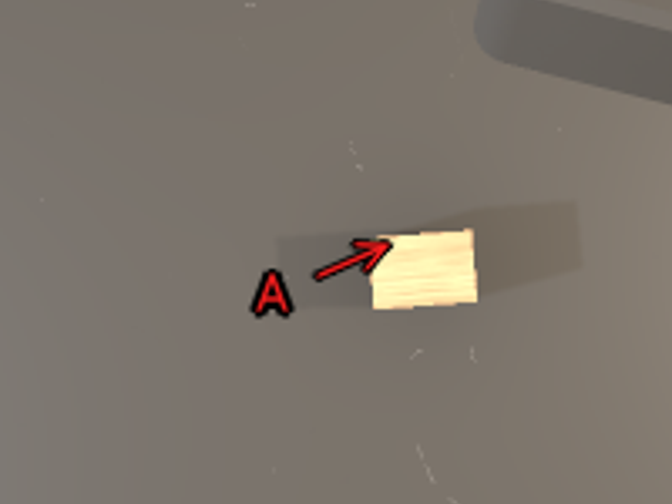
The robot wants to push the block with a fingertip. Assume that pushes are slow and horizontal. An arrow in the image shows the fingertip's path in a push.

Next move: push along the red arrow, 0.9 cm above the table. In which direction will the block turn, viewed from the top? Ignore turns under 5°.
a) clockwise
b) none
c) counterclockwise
a

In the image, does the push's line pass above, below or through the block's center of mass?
Above it

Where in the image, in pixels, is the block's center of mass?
(421, 269)

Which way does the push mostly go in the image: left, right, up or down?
right
